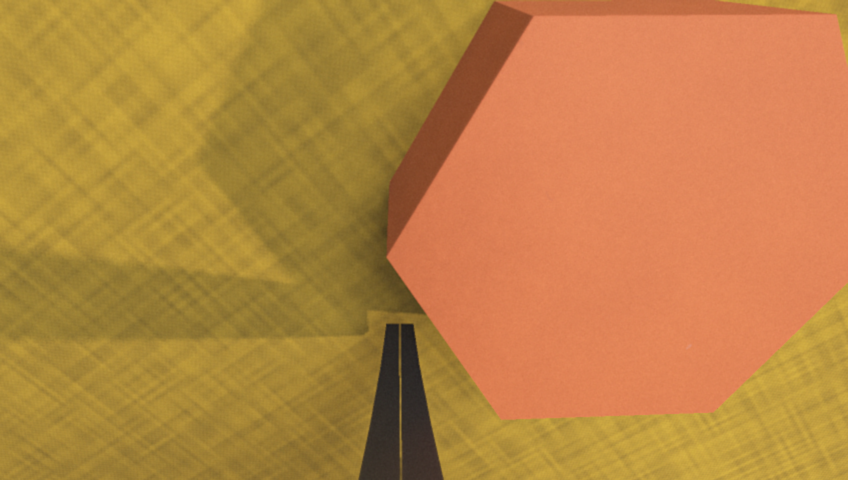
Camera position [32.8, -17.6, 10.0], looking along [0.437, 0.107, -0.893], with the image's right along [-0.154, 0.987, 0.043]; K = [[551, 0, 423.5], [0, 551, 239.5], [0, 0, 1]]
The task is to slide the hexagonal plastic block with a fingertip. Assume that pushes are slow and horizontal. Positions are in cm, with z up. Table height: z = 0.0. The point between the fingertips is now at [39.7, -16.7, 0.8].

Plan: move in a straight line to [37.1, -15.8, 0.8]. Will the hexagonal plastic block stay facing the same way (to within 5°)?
No.

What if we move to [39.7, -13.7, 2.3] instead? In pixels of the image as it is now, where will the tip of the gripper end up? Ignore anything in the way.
[558, 407]

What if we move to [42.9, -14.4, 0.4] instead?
[474, 448]

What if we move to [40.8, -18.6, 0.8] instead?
[301, 375]
